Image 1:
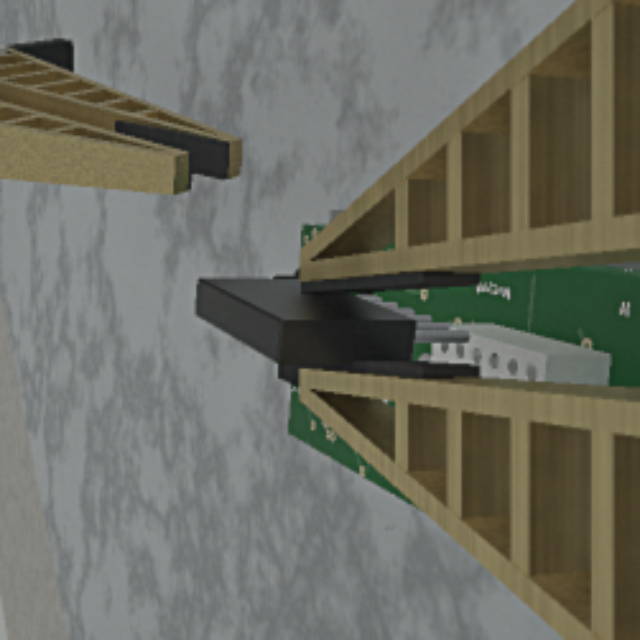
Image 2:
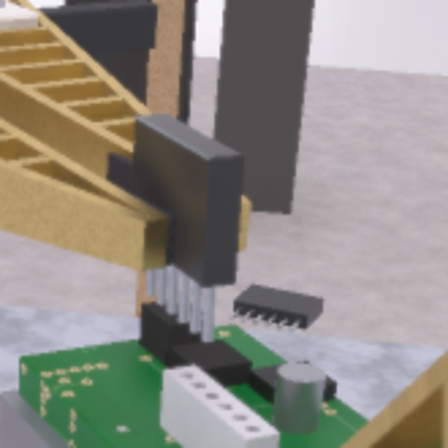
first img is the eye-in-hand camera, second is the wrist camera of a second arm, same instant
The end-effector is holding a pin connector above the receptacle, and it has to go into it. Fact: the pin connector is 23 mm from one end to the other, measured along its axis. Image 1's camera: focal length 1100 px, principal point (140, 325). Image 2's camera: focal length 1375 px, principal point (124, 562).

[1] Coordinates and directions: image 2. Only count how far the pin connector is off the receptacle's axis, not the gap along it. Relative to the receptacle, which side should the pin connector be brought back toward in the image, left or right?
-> Right
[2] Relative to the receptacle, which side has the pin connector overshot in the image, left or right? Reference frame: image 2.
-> Left
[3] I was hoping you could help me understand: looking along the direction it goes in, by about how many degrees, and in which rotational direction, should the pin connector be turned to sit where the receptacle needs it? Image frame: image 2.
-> 4° counterclockwise
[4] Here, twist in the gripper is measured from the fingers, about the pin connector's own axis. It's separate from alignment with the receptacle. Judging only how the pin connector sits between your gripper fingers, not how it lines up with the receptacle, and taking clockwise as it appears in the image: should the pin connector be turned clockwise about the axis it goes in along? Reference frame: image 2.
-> No
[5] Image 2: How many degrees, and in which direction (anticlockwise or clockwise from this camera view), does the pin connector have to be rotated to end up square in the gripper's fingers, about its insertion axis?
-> 13°, anticlockwise
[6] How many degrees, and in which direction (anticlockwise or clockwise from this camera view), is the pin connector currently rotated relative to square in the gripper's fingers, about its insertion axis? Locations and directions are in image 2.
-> 13°, clockwise
